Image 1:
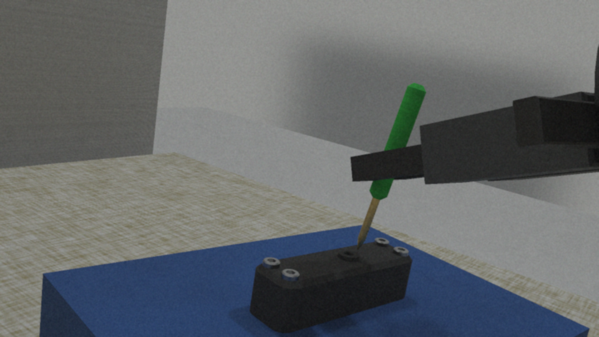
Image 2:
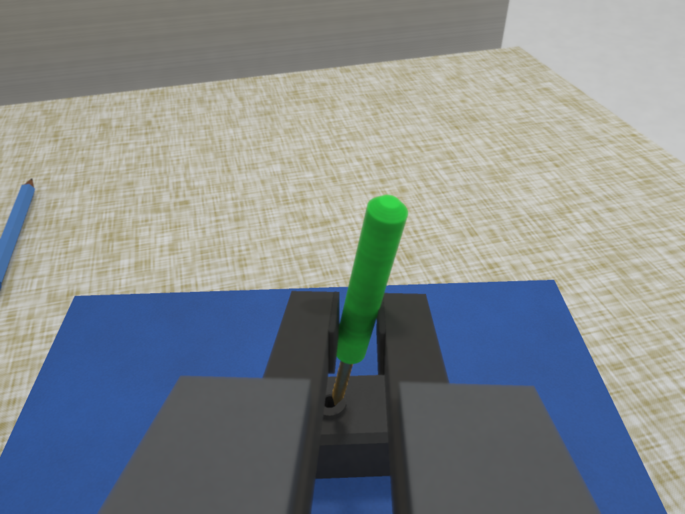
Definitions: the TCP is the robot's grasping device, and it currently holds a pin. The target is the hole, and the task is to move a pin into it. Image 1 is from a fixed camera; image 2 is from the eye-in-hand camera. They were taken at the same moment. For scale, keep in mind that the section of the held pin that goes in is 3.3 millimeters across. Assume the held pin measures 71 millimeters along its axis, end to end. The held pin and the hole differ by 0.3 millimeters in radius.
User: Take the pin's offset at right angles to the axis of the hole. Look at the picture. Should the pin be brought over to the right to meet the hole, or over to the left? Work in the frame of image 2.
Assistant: left
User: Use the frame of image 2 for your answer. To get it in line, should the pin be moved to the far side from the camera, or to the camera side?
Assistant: To the far side from the camera, 2.9 mm.
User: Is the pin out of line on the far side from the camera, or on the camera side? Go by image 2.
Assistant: On the camera side, 2.9 mm.
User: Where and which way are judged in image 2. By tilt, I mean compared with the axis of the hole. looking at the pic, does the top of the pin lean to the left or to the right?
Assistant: right
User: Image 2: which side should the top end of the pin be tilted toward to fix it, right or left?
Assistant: left
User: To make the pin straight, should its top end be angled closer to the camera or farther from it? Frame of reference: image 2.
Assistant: It should be angled farther from the camera.
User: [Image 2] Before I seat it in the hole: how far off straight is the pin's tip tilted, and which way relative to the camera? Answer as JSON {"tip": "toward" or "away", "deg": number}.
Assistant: {"tip": "away", "deg": 5}
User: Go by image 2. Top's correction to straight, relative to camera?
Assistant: 5° away from the camera.
